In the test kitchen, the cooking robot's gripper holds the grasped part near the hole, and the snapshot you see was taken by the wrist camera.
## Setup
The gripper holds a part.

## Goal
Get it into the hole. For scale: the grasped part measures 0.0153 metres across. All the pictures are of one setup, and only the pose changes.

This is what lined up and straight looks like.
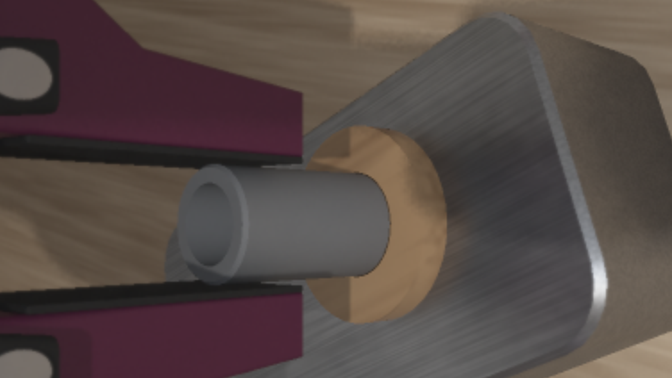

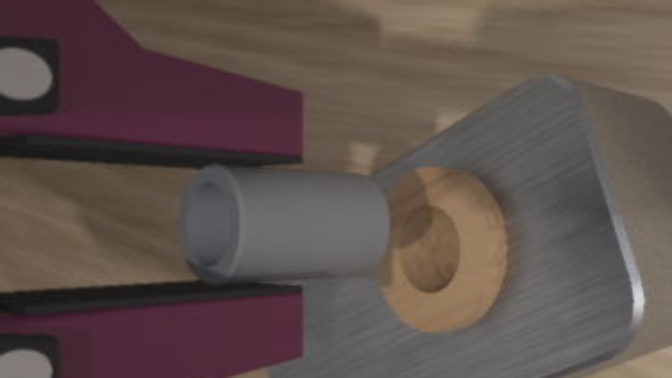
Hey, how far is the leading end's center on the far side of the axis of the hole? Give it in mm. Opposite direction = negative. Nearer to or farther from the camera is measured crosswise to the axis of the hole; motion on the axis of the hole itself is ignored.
-8

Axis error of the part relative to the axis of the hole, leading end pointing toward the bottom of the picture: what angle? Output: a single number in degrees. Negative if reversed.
0.1

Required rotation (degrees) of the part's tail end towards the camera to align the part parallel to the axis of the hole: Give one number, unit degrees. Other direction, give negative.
1.7

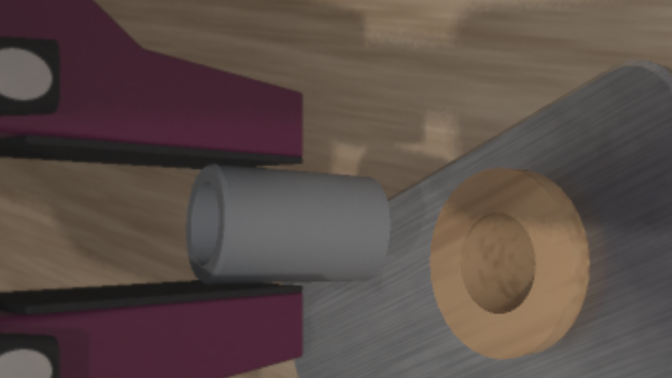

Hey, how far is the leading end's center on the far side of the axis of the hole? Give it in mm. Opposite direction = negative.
13

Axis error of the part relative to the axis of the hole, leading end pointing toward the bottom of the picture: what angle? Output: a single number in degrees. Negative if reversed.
2.5

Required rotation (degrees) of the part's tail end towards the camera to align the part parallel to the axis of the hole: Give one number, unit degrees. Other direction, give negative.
11.3

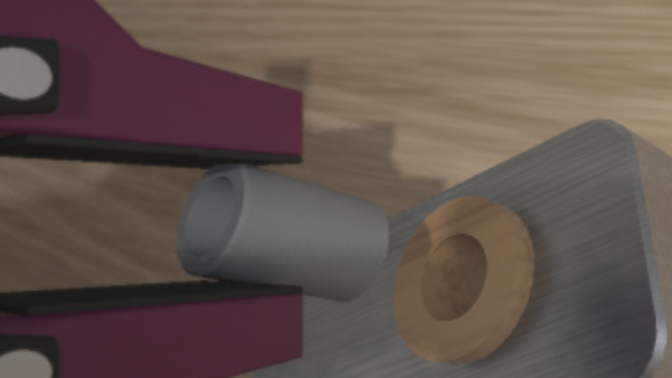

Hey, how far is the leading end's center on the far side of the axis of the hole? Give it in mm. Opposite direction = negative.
-3

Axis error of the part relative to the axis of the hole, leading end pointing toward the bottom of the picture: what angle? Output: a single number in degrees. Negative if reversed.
-0.4

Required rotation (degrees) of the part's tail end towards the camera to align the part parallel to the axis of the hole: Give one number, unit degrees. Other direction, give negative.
2.0

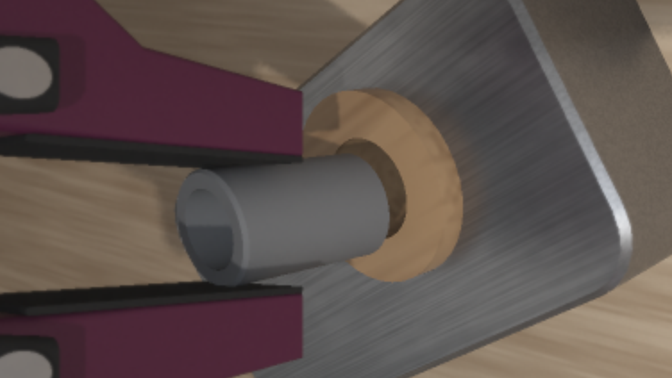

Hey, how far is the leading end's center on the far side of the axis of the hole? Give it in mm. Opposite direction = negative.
1

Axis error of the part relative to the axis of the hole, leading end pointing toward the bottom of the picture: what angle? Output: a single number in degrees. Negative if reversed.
5.0

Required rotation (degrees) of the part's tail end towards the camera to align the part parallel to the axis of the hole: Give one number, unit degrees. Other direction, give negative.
2.2

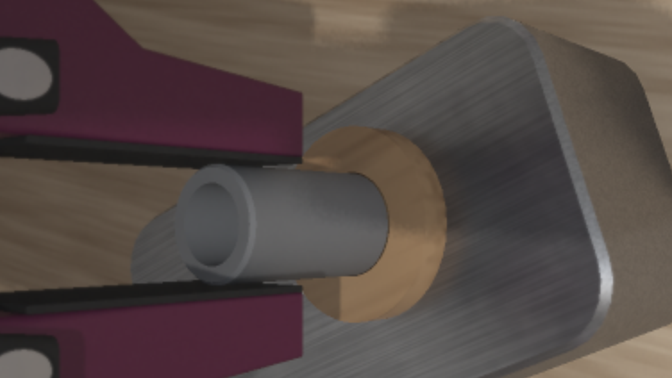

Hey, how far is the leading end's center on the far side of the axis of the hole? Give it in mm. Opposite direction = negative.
0

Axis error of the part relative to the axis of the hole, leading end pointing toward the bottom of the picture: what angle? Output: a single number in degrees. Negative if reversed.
0.0

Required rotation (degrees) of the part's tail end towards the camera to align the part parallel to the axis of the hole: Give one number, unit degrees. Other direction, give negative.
0.2

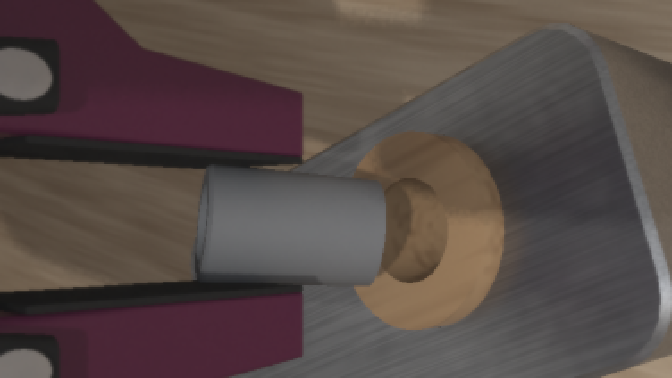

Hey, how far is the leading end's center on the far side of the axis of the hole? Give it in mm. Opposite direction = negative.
2

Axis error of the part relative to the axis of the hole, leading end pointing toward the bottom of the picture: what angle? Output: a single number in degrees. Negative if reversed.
4.7

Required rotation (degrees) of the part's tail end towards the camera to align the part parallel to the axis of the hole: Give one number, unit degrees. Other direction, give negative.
24.9

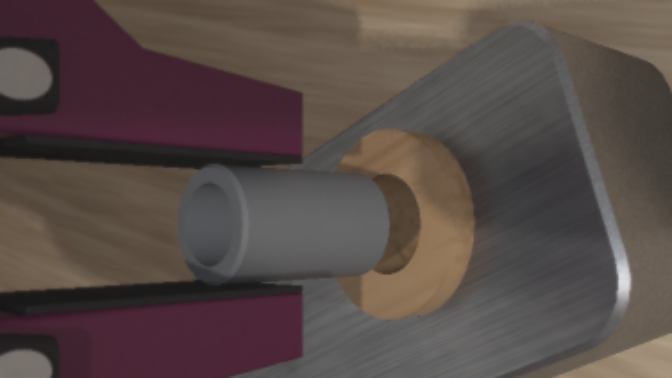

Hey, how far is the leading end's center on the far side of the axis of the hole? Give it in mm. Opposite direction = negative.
0

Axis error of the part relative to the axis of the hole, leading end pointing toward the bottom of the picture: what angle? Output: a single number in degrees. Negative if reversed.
0.1

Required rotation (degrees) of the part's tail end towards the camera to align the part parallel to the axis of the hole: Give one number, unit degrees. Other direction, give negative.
0.0
